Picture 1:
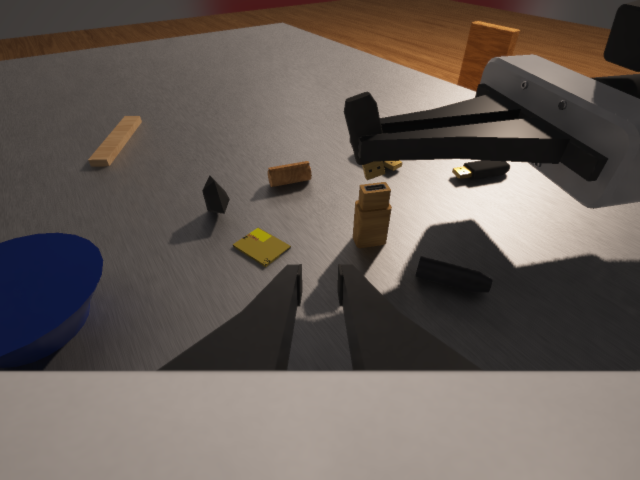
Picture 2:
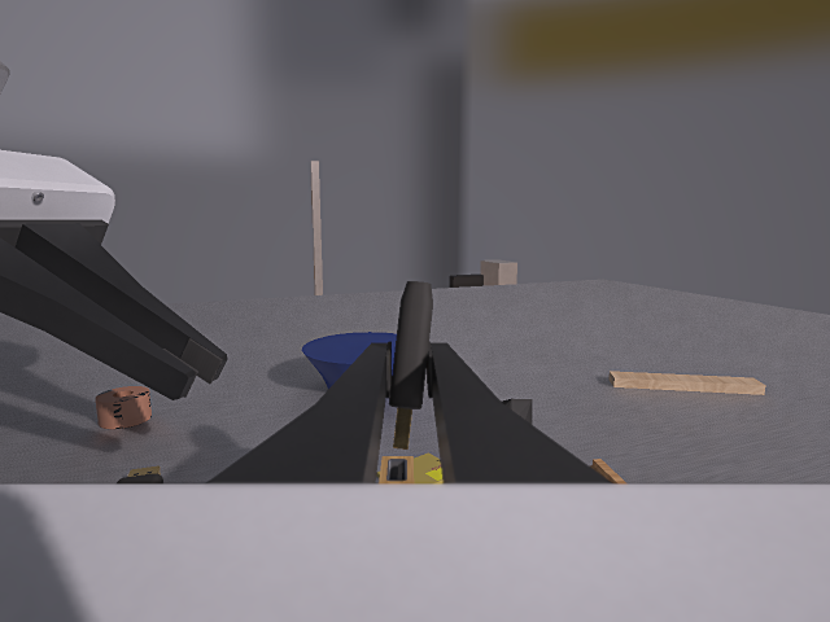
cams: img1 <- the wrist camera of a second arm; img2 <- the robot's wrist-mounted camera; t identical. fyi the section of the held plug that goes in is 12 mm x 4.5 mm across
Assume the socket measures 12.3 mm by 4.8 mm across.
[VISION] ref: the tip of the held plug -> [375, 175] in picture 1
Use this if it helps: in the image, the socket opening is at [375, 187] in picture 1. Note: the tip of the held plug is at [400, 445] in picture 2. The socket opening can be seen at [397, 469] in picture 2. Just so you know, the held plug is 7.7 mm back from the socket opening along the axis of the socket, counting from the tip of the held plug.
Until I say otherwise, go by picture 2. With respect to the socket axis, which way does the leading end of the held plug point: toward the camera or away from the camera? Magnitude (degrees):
Toward, 15°
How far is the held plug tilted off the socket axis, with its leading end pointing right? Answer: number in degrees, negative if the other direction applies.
-7
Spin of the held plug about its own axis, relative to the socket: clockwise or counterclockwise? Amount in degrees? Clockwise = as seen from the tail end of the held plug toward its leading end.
0°
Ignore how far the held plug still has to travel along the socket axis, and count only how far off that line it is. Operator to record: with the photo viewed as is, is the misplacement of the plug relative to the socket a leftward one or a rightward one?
Rightward
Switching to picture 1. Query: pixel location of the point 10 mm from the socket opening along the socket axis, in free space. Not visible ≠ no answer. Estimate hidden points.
[376, 173]
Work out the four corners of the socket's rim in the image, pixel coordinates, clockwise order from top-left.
[364, 186], [383, 184], [385, 188], [367, 190]
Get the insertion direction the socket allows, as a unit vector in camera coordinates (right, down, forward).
[0.00, 0.76, 0.65]
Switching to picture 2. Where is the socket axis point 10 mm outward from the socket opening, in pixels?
[397, 438]
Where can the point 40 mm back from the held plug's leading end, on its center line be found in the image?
[415, 313]
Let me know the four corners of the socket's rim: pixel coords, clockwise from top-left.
[390, 459], [405, 459], [404, 480], [388, 480]
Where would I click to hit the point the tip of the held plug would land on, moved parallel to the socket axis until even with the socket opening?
[400, 468]
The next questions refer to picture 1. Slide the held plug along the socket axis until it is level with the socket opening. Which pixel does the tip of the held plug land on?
[374, 186]
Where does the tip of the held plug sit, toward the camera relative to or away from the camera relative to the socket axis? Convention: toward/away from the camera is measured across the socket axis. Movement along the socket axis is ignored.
Away
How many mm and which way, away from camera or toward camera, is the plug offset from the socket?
0.8 mm away from the camera.
